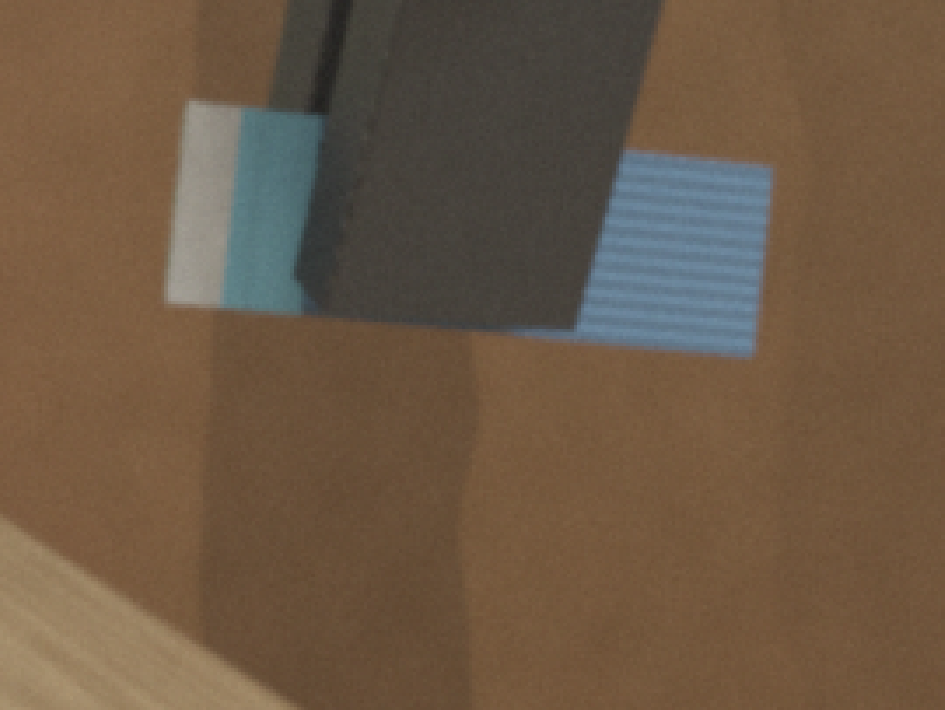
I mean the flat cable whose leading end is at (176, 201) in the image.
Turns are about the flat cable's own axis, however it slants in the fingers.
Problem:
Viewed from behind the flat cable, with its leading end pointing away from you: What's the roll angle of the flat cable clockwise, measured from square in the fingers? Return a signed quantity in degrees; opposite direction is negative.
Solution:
19.2
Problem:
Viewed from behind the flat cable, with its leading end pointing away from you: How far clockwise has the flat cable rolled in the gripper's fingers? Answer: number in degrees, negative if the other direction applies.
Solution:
19.2
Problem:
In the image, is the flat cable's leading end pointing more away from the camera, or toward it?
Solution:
toward
